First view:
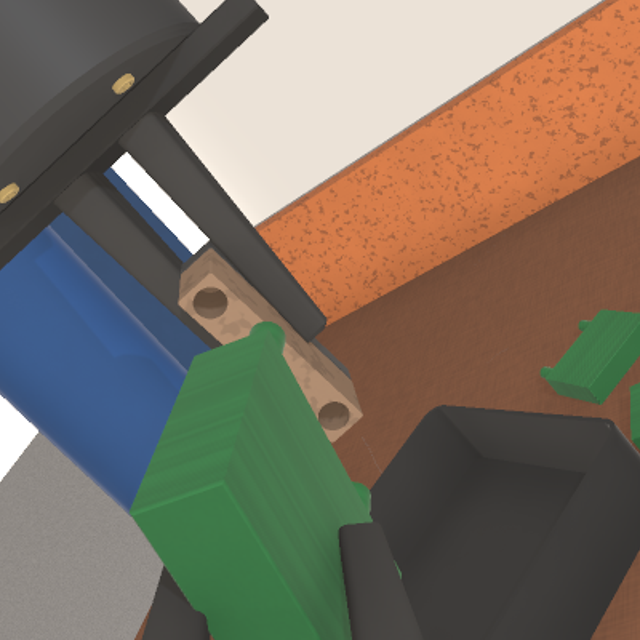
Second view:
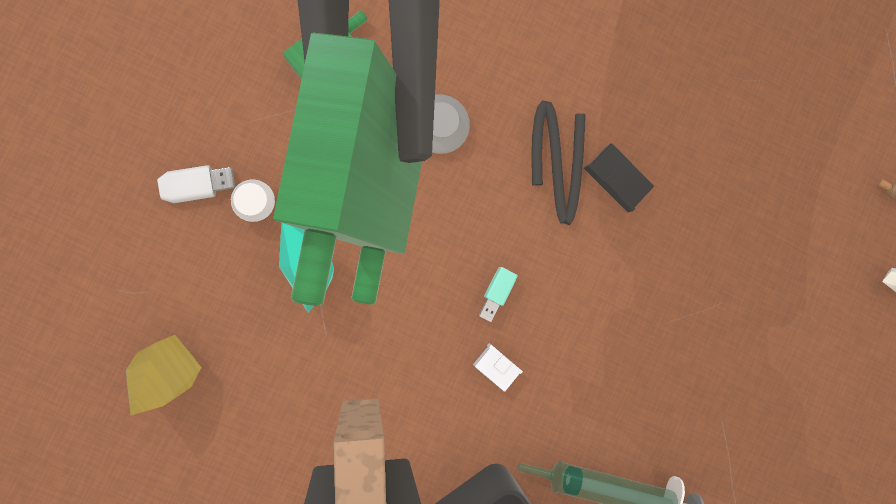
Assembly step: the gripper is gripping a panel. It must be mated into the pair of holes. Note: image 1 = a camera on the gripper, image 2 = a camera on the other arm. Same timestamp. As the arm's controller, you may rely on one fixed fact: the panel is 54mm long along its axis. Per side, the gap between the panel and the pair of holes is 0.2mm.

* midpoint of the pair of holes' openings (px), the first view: (274, 361)
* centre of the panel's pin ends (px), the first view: (312, 418)
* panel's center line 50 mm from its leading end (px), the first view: (277, 625)
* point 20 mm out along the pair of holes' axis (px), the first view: (281, 405)
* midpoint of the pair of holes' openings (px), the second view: (359, 416)
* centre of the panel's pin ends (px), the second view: (338, 303)
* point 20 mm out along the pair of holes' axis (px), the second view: (357, 330)
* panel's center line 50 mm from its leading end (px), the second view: (377, 102)
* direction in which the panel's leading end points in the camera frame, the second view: [-0.18, 0.98, -0.06]
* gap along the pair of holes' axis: 26.5 mm
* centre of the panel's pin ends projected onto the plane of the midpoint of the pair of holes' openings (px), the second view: (341, 415)
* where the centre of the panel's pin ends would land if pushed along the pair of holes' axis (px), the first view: (299, 358)
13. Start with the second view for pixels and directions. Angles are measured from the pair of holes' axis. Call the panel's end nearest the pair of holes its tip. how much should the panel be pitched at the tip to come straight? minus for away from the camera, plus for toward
+4°
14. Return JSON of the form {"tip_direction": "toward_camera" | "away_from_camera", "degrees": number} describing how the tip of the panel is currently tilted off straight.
{"tip_direction": "away_from_camera", "degrees": 4}
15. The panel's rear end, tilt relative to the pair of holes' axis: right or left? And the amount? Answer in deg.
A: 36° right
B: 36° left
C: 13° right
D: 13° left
C
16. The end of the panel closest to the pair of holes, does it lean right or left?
It leans left.
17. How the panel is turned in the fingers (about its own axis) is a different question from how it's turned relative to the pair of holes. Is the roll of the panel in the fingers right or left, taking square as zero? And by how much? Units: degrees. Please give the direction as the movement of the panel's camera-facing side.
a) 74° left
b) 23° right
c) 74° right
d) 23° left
b
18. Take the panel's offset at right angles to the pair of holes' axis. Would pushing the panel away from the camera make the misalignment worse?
Yes
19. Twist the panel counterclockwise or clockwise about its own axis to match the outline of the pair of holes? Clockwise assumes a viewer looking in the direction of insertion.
counterclockwise
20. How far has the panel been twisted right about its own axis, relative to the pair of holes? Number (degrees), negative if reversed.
-18
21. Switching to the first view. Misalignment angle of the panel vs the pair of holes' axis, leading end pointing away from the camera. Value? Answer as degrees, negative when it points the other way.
-4
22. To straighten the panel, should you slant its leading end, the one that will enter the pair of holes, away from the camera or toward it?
away
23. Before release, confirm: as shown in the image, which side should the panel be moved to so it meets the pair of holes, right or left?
Left
